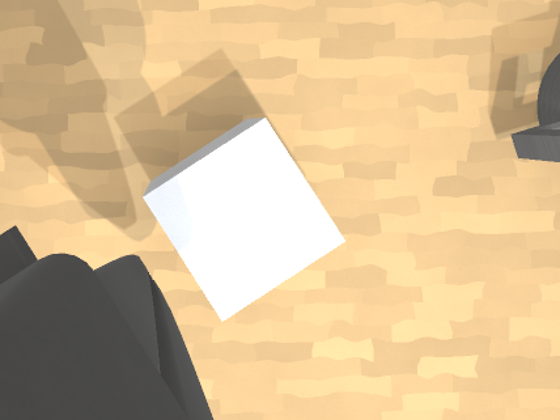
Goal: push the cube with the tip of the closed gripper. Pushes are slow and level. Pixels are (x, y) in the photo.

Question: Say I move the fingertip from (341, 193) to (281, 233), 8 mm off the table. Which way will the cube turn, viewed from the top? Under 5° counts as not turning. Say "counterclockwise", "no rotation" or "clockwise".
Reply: clockwise
